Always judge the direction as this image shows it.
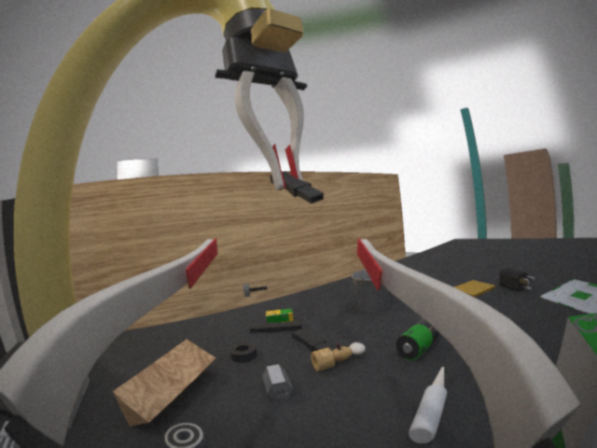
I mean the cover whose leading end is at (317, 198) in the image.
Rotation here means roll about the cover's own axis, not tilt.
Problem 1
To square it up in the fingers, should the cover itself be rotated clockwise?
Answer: yes
